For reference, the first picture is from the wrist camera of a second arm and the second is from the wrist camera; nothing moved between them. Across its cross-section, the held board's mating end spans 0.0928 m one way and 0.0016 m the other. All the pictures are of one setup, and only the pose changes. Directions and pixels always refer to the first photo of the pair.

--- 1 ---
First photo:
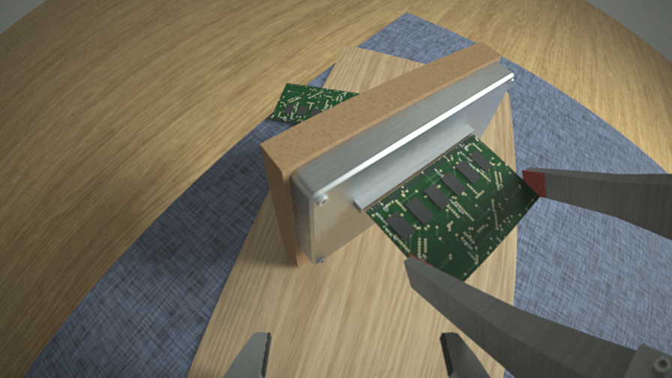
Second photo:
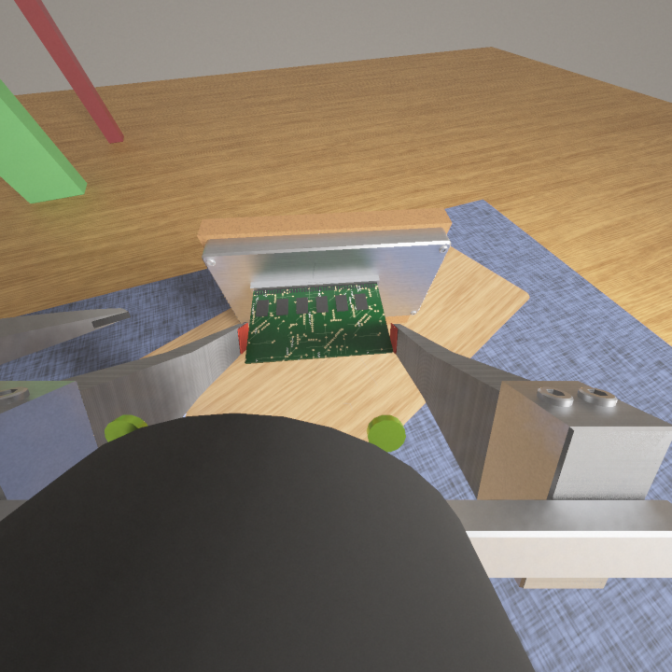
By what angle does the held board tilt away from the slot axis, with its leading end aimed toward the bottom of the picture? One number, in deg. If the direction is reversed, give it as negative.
0.1
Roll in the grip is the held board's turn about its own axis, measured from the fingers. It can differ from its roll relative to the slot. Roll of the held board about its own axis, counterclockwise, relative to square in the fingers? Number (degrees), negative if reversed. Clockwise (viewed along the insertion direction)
-0.1
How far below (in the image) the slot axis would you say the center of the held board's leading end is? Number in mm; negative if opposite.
-0.1
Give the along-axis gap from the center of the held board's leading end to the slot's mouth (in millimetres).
1.1

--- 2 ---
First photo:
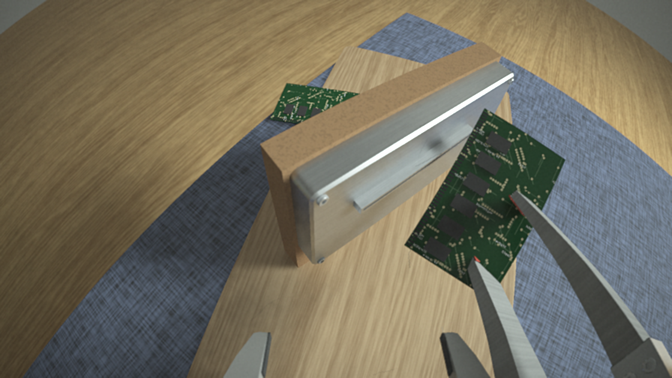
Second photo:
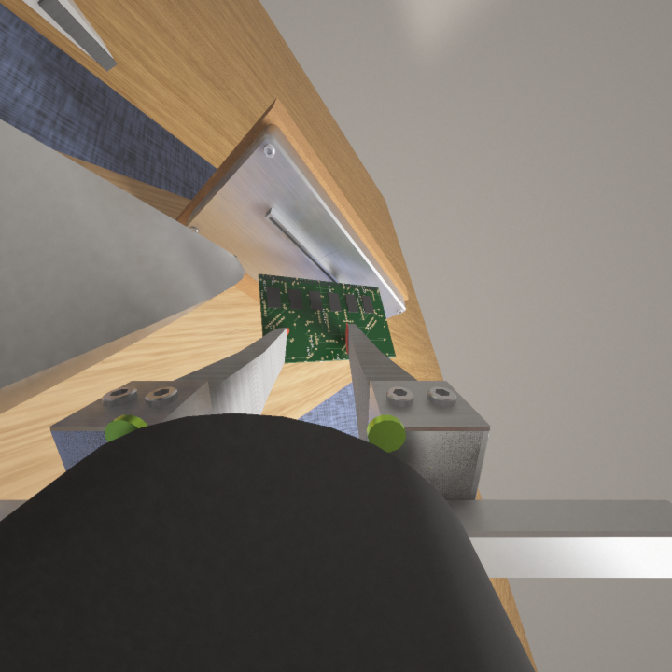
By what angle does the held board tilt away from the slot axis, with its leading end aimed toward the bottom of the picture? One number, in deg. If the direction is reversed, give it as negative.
12.5
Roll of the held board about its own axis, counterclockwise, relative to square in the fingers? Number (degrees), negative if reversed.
-25.1
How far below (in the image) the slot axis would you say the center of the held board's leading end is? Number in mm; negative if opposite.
-5.3
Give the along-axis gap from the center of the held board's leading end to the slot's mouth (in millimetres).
11.8

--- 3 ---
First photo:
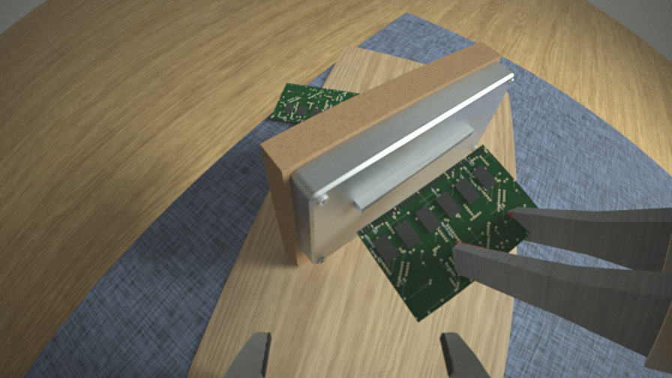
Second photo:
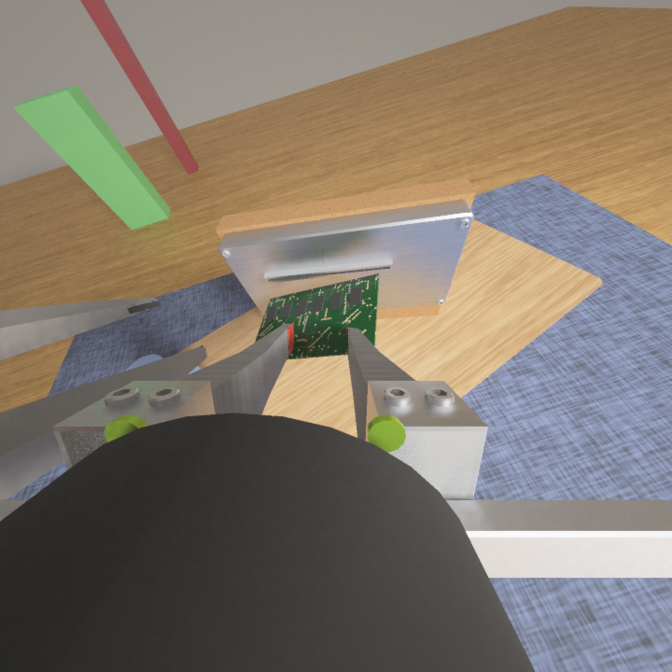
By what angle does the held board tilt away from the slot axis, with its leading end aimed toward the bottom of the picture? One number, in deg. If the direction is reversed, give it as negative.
-5.6
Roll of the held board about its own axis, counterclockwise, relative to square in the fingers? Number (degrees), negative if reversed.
25.6
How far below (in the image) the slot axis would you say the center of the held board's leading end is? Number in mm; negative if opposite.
8.6
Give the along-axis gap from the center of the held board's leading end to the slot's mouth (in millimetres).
7.1

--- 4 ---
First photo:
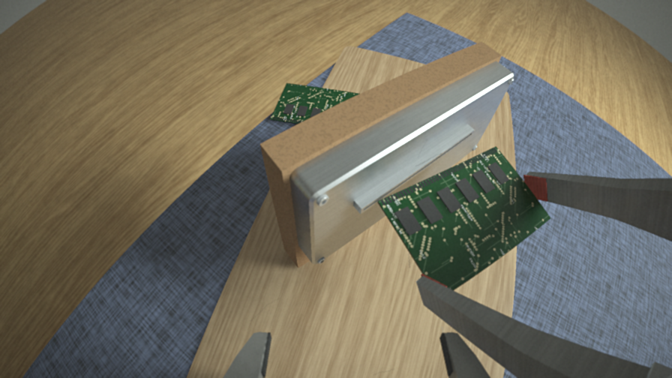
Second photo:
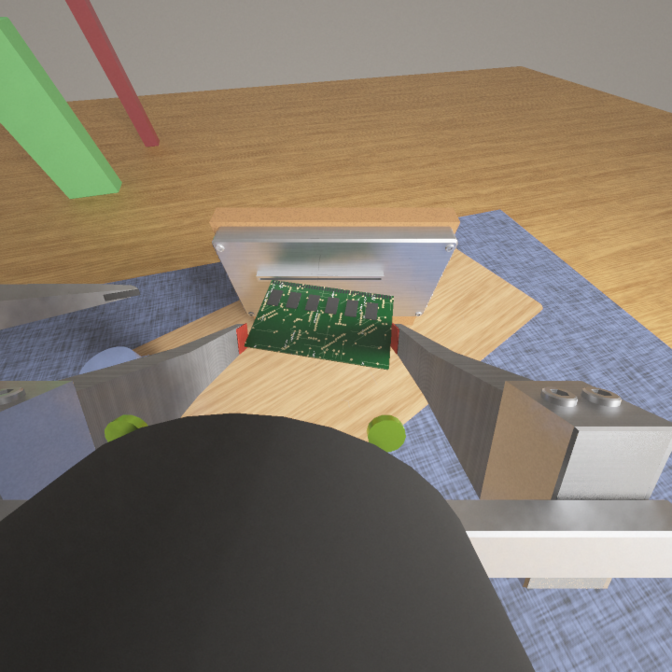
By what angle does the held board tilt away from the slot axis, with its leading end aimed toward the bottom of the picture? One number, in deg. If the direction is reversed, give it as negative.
-9.1
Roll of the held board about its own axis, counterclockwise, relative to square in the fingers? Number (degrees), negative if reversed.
0.2
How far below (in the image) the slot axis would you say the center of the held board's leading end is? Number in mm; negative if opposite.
-5.8
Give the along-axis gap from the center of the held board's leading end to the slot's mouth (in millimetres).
8.3

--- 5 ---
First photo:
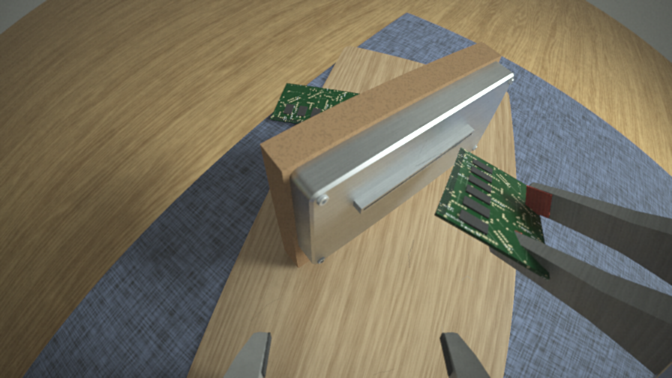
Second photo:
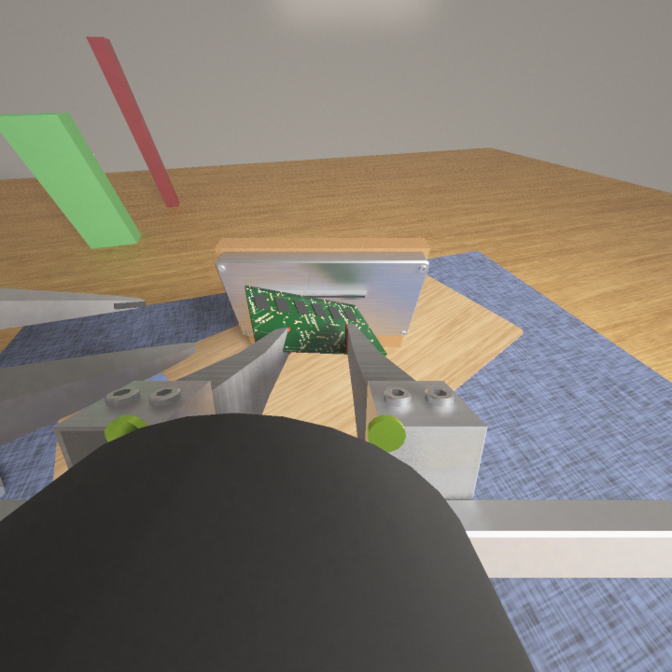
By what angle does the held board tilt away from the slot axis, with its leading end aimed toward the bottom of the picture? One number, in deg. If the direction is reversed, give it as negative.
14.9
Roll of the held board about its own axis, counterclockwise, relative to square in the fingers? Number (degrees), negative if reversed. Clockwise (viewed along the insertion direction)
-26.8
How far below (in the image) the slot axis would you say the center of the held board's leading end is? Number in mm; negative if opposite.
-7.0
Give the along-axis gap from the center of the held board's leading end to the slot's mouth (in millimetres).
15.0
